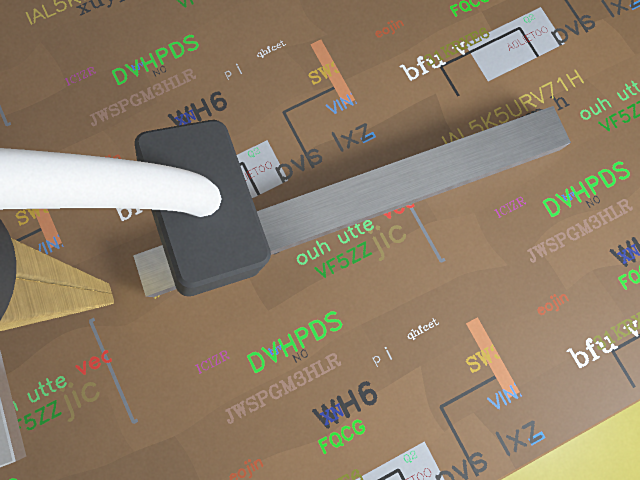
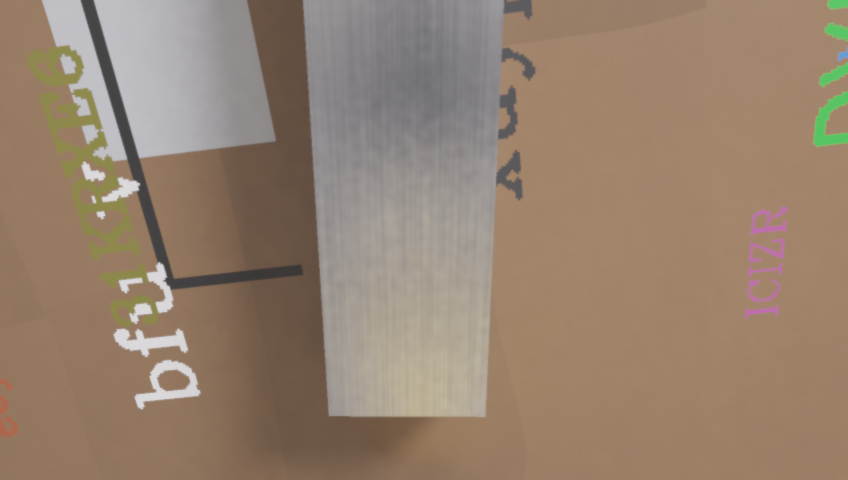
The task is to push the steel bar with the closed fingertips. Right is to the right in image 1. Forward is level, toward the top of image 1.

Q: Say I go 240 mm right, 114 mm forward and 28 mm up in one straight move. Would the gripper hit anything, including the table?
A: Yes.
